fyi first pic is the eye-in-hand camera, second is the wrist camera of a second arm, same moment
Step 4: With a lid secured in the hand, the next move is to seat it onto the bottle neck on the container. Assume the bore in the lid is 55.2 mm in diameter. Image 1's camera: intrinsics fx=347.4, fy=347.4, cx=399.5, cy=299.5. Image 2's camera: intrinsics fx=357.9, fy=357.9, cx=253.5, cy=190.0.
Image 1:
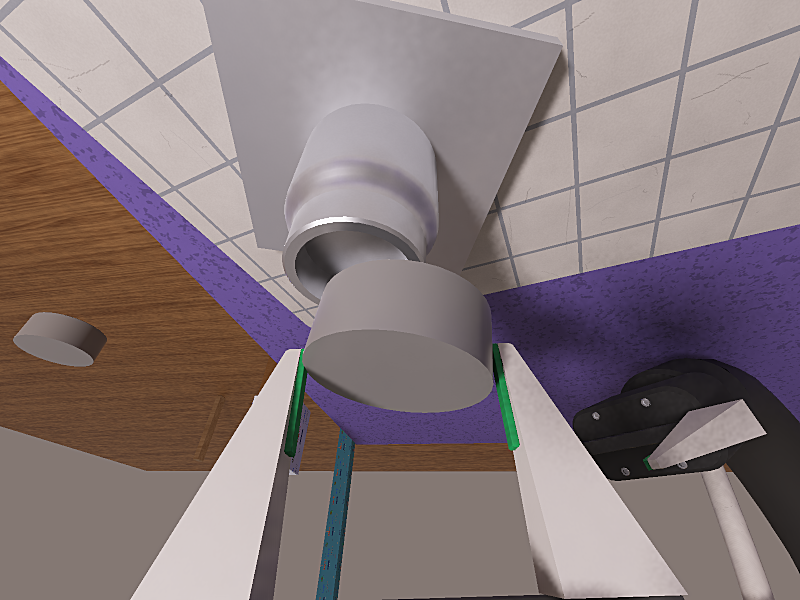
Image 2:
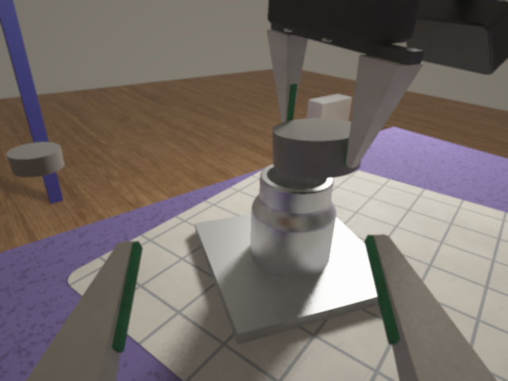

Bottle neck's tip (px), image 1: (354, 275)
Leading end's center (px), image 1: (405, 316)
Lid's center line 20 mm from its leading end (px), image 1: (397, 369)
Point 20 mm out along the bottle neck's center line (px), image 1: (347, 319)
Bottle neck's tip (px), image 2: (296, 175)
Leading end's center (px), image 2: (315, 162)
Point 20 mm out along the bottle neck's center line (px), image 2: (299, 150)
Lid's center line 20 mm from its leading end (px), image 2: (316, 133)
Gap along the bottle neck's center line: 18 mm
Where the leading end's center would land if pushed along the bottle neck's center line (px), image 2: (313, 186)
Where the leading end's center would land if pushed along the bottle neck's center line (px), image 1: (406, 277)
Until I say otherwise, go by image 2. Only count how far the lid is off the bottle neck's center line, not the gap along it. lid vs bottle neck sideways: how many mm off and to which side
12 mm, right
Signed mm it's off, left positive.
-12 mm
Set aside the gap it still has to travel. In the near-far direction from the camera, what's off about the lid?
It's too near the camera.
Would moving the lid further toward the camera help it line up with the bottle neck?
No
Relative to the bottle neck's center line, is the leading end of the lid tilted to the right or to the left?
Right
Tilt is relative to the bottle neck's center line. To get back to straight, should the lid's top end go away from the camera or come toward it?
Toward
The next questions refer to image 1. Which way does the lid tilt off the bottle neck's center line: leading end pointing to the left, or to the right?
Right
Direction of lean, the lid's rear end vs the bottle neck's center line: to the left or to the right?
Left
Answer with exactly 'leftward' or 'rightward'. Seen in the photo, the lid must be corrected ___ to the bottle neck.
leftward
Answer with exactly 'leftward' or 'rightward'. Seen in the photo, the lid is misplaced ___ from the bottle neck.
rightward
